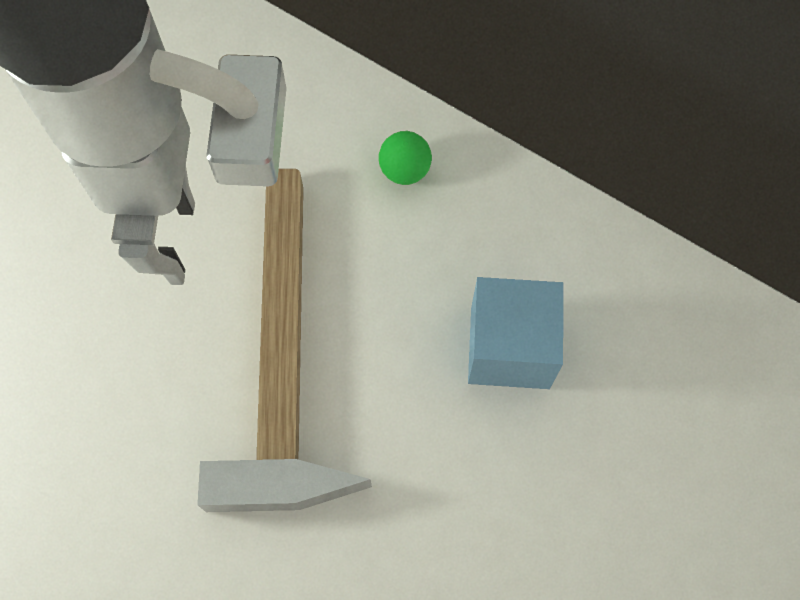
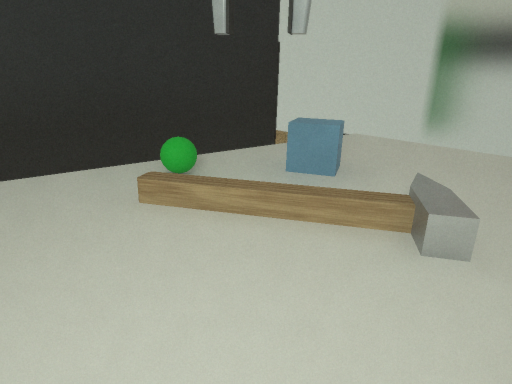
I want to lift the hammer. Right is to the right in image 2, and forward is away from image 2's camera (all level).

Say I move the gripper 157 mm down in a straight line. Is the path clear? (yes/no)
no
